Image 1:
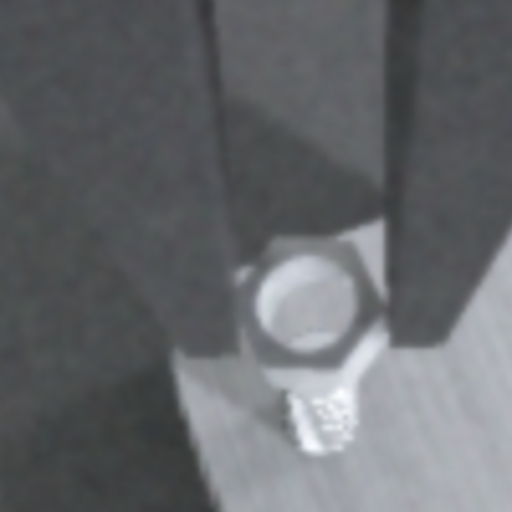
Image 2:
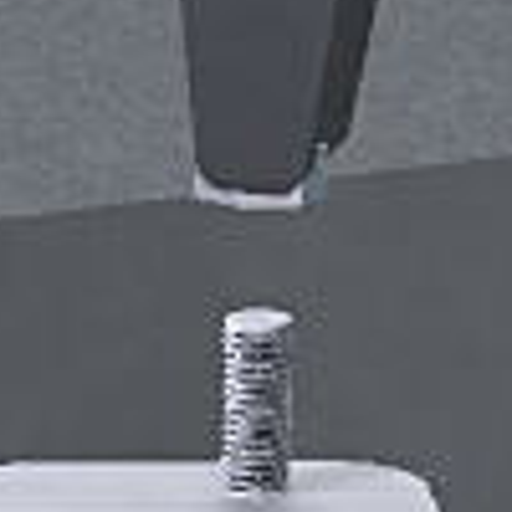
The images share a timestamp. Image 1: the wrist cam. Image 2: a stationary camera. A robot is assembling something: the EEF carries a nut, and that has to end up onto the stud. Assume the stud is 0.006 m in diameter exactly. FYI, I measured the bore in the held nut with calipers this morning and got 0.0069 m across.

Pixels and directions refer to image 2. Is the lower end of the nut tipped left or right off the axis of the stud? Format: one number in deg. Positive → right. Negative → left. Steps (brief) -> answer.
Lower end at [258, 202]
10 mm back along its center line: [264, 84]
If it were straight, that would be at [259, 86]
The difference has a component of 4.0 px right
At about 11.99 px/mm, that's 4.0 / 11.99 = 0.3 mm
Its top leans asin(0.3 / 10) = 2° that way, so its lower end points left
=> -2
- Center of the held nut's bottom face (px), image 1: [318, 325]
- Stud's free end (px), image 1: [317, 365]
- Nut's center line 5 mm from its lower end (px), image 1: [307, 303]
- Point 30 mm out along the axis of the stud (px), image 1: [310, 226]
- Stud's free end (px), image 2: [258, 317]
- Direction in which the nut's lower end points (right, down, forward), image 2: [-0.03, 0.99, 0.11]
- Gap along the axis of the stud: 10.1 mm
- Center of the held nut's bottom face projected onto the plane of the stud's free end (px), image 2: [256, 318]
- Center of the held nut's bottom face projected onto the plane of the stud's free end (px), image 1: [320, 366]
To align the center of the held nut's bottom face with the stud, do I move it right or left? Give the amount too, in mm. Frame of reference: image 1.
Left, 0.2 mm
